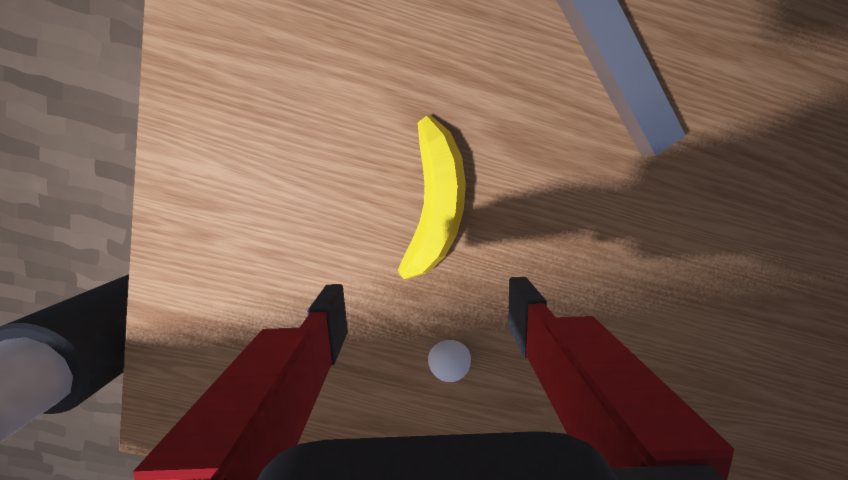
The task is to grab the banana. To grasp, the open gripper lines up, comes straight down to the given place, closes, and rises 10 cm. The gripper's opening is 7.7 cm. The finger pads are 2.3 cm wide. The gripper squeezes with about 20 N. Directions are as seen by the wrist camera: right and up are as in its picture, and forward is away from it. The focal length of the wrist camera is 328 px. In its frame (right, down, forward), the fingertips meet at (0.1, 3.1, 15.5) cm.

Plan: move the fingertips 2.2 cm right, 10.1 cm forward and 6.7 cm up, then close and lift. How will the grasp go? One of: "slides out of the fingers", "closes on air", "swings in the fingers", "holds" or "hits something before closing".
holds

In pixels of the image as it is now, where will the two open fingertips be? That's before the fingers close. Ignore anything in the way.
(404, 196) and (502, 192)

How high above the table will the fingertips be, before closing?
0.7 cm

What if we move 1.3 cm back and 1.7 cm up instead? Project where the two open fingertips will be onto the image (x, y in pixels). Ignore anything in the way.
(338, 275) and (515, 268)

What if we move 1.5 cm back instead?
(337, 316) and (517, 309)

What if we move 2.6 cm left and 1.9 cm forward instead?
(304, 301) and (449, 295)

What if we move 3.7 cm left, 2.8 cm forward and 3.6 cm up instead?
(291, 233) and (428, 227)

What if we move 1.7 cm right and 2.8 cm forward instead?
(387, 298) and (525, 292)

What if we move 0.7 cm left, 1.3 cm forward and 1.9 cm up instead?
(338, 266) and (488, 260)

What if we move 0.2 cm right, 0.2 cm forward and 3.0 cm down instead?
(350, 370) and (510, 364)

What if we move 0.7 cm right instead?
(360, 308) and (522, 302)
